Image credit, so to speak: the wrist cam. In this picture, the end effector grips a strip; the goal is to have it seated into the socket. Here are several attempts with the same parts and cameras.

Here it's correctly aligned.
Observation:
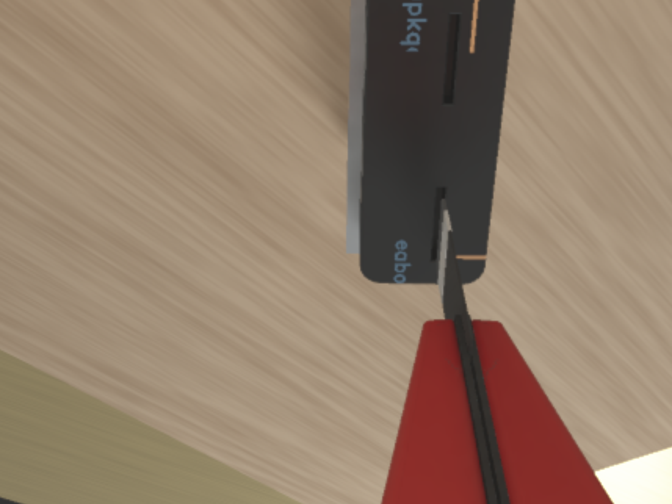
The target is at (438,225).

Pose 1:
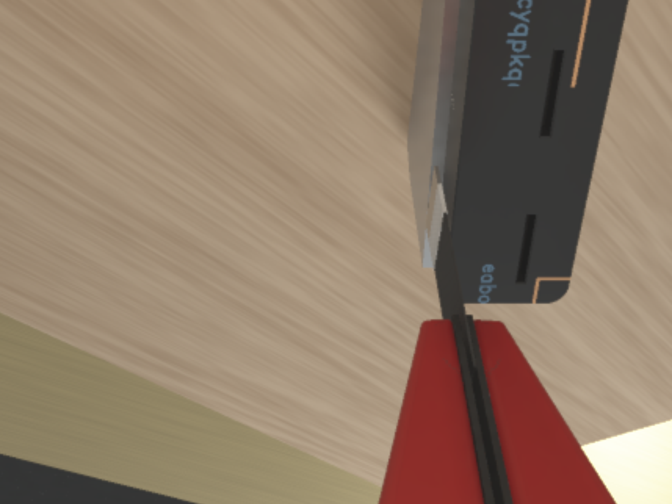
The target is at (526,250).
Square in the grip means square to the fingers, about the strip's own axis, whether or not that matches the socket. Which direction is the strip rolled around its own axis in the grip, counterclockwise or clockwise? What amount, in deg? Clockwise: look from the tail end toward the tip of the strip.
clockwise, 1°
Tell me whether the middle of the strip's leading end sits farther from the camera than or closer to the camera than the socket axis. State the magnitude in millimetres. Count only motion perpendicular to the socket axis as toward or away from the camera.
closer, 17.8 mm

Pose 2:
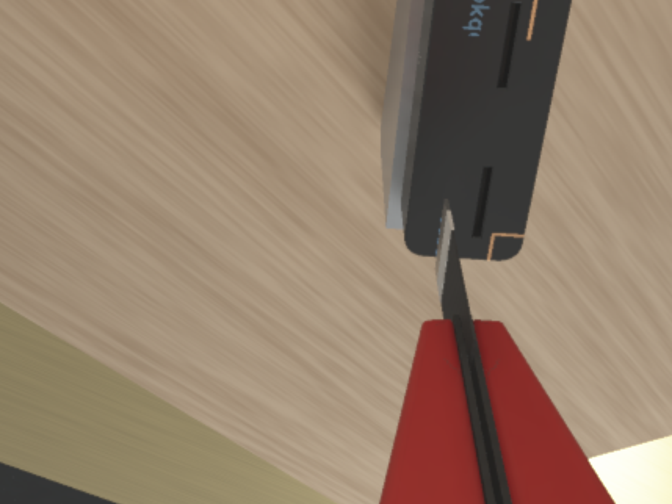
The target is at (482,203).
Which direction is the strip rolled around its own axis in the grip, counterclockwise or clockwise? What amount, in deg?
clockwise, 3°
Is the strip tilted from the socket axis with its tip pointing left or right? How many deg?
0°
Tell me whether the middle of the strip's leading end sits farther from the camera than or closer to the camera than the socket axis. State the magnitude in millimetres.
closer, 3.0 mm

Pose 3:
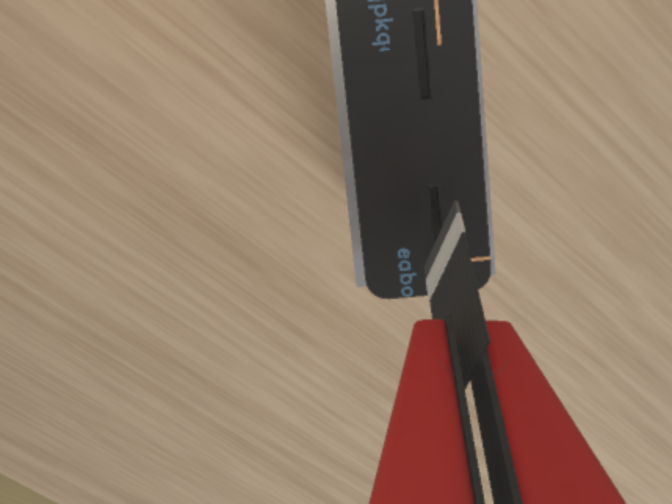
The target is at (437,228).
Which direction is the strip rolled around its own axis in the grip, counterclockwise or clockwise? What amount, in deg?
clockwise, 18°

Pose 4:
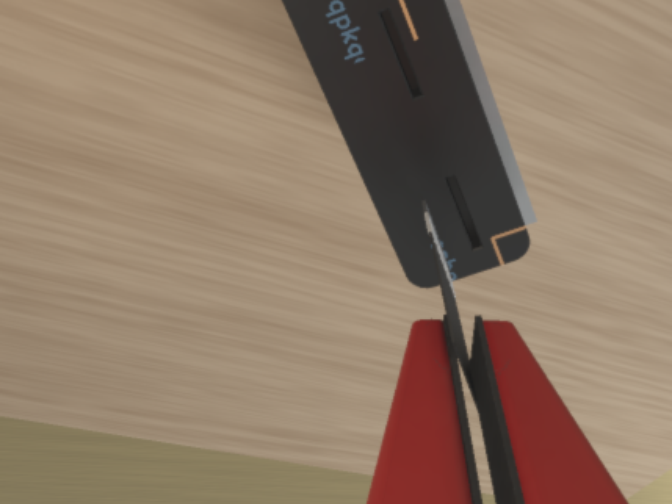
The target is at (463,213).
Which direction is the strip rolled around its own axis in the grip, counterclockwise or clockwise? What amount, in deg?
counterclockwise, 20°
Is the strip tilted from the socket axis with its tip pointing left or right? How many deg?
left, 1°
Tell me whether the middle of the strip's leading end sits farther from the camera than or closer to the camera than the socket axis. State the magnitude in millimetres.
farther, 2.7 mm

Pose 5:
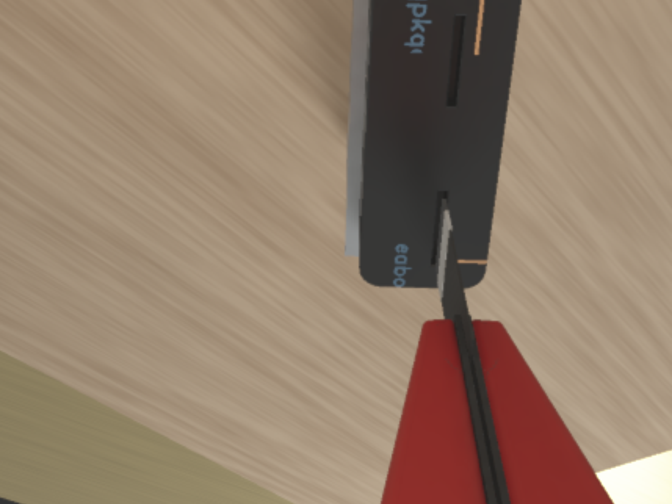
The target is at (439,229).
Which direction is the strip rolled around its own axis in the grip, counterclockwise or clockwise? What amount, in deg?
clockwise, 1°
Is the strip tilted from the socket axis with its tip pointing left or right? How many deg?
0°
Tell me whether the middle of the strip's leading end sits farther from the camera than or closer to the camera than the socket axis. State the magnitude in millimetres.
farther, 0.2 mm

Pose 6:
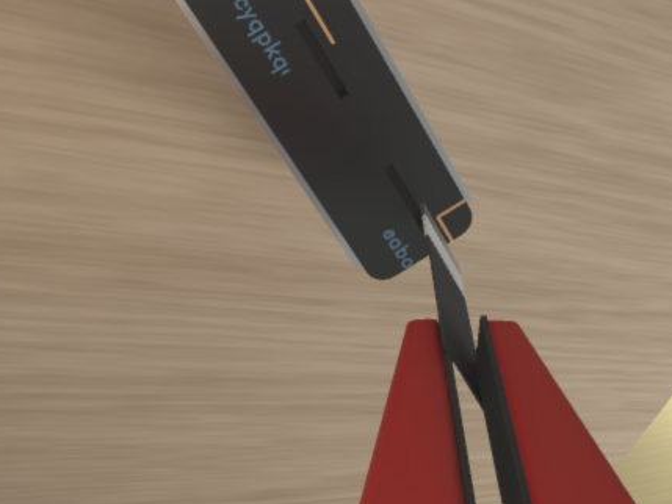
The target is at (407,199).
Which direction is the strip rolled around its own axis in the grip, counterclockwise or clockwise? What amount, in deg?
counterclockwise, 29°
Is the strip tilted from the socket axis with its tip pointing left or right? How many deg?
right, 11°
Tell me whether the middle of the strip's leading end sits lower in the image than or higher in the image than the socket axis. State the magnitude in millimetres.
lower, 2.8 mm

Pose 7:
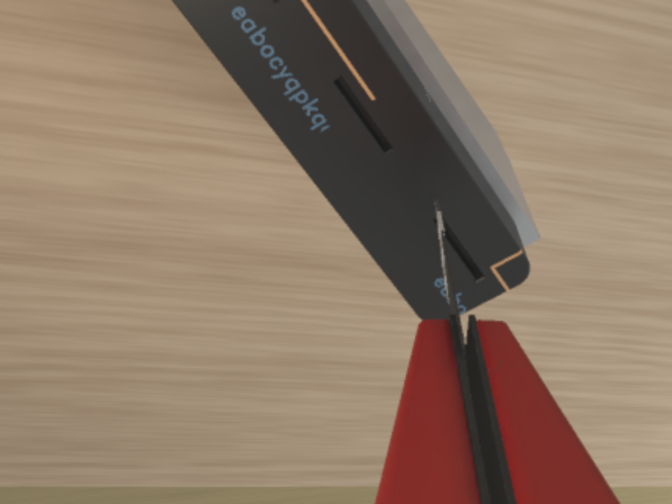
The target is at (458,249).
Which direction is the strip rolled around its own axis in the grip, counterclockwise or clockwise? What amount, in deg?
counterclockwise, 9°
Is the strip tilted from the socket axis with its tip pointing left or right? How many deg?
0°
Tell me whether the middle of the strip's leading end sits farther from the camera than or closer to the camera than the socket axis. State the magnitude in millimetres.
closer, 4.4 mm
